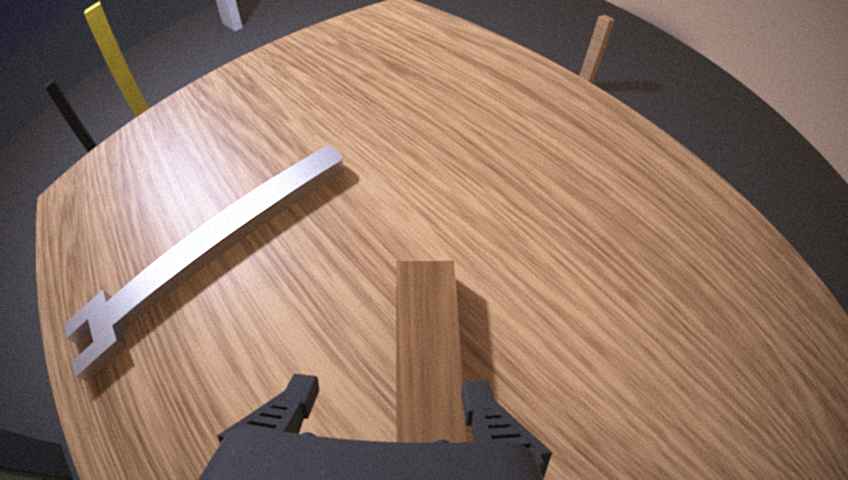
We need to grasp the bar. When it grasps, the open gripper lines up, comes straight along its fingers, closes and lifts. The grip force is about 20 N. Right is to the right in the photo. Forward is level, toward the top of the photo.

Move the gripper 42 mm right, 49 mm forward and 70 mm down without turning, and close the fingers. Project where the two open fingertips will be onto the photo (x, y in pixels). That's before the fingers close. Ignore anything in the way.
(420, 328) and (509, 328)

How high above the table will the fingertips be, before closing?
8 mm

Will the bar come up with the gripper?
No.

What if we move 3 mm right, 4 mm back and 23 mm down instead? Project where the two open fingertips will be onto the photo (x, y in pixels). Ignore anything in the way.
(336, 400) and (460, 404)

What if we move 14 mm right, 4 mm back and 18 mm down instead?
(358, 400) and (487, 402)

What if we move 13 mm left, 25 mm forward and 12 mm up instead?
(286, 315) and (428, 321)

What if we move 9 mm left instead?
(297, 381) and (437, 389)

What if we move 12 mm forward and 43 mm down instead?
(341, 375) and (450, 379)

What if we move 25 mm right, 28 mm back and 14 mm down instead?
(380, 454) and (515, 452)

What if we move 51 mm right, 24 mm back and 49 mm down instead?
(439, 446) and (545, 440)

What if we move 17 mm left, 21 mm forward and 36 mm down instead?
(309, 354) and (418, 360)
